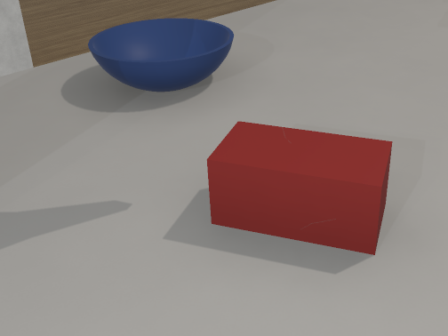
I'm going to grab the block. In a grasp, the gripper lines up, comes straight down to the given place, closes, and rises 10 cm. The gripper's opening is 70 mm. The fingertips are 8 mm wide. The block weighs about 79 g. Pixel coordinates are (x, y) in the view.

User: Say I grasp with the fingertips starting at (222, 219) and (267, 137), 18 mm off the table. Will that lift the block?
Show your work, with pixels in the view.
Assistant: Way in: clear.
The fingers overlap it by 15 mm from their tips.
Width at the pads: 36 mm
Once gripped, the pads press on it head-on.
Weight: about 79 g
Center of mass: (301, 182), 25 mm horizontally from the middle of where it's gripped
The pads can hold that.
Answer: Yes
